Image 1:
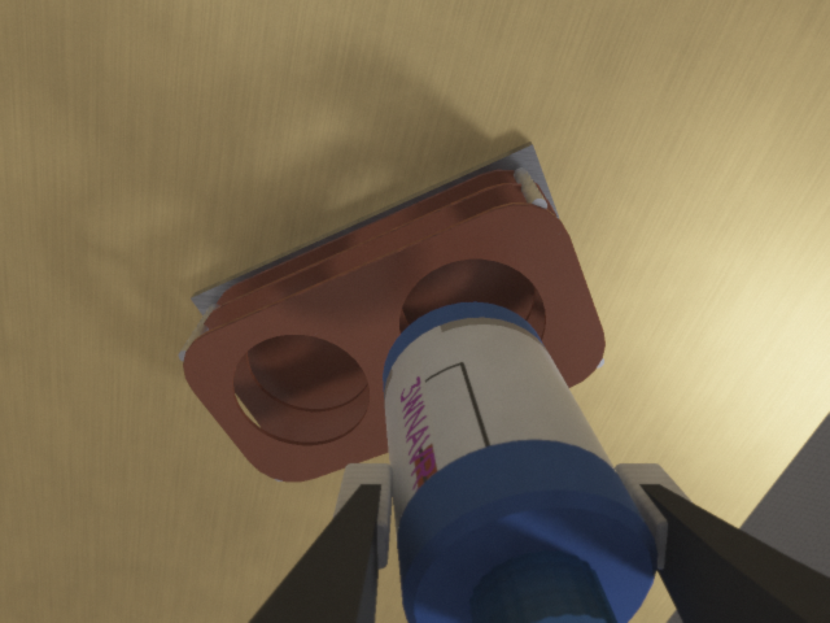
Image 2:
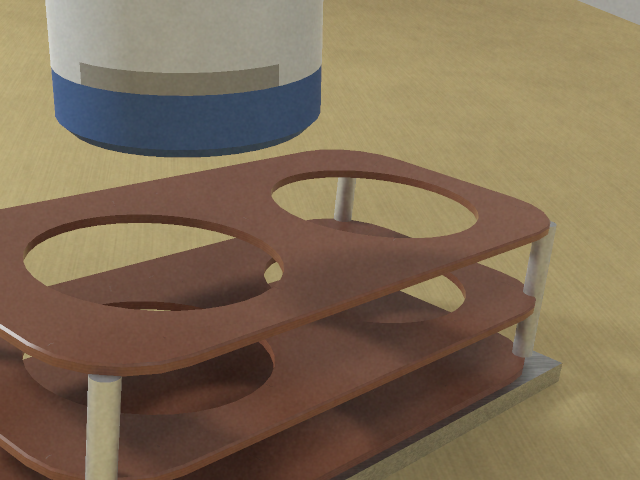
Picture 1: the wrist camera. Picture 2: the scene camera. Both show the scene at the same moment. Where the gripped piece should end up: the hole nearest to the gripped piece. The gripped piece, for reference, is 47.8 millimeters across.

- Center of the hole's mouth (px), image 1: [472, 326]
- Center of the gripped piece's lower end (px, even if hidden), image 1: [464, 372]
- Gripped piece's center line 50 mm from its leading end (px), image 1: [503, 499]
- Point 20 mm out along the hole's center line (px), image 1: [477, 359]
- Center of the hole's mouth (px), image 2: [156, 257]
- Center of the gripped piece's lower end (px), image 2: [189, 118]
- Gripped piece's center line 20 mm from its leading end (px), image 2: [186, 8]
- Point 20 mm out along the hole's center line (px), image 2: [161, 156]
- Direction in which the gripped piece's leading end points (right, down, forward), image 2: [-0.02, 0.92, 0.40]
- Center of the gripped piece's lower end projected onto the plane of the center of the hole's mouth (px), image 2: [181, 257]
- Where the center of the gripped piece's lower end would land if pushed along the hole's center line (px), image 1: [457, 324]
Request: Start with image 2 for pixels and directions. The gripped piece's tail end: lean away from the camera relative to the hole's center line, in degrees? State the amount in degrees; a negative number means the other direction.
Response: -3.0
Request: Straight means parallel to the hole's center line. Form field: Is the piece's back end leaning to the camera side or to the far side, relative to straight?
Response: The back end leans 3.0° to the camera side.
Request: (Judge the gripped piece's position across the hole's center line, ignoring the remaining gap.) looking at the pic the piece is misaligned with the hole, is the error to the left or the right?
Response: to the right
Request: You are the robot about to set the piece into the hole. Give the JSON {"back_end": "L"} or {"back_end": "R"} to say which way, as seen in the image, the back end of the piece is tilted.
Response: {"back_end": "L"}
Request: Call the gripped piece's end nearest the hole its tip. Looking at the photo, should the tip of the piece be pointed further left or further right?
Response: It should be pointed further left.
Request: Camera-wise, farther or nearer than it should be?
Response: Farther
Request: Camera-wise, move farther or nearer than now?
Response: Nearer
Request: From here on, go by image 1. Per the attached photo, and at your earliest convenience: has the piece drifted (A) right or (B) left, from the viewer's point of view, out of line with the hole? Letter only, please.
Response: B
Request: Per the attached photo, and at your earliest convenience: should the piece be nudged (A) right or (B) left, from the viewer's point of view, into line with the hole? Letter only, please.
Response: A
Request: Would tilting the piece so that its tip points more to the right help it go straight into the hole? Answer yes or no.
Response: yes
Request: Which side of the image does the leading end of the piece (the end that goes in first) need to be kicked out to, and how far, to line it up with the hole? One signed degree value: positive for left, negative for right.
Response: -5.8°
